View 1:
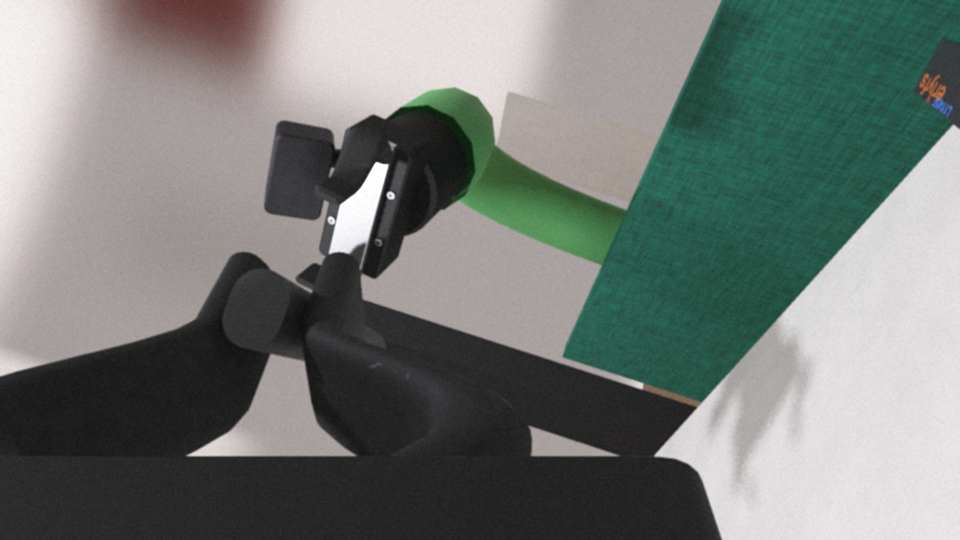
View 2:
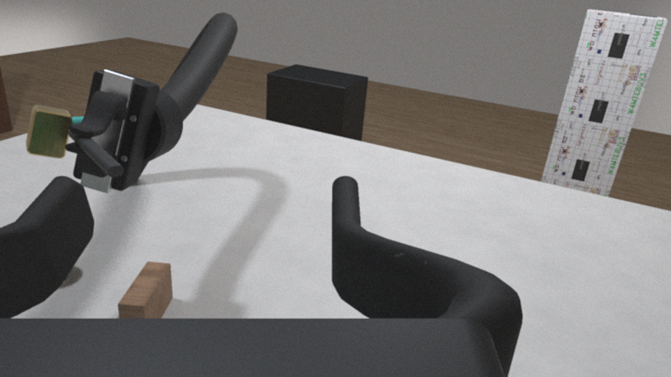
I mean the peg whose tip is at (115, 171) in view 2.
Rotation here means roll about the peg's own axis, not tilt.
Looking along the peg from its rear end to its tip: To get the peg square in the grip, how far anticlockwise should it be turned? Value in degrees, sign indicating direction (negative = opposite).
18
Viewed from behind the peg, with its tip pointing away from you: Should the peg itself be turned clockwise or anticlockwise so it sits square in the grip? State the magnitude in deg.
anticlockwise, 18 degrees
